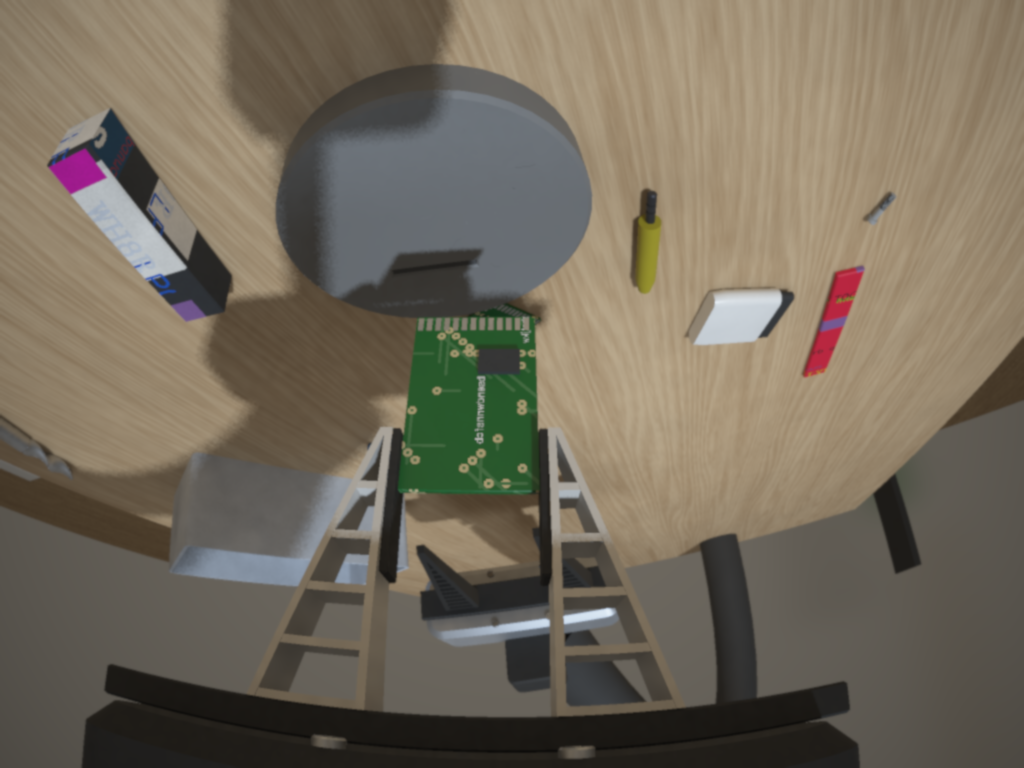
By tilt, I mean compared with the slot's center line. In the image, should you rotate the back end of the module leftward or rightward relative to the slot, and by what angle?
Rightward, 7°

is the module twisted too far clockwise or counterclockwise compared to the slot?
clockwise

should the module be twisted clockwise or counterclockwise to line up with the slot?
counterclockwise

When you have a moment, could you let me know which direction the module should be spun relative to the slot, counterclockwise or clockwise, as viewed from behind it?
Counterclockwise

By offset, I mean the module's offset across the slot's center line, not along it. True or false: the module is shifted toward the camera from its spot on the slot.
True

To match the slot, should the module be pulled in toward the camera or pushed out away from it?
Pushed out

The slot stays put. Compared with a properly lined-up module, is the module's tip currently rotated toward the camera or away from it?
The tip is rotated 5° away from the camera.

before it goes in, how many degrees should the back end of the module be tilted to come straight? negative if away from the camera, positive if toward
-5°

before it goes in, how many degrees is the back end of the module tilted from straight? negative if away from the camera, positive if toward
+5°

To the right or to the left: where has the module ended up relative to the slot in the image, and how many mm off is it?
To the right, 10.2 mm
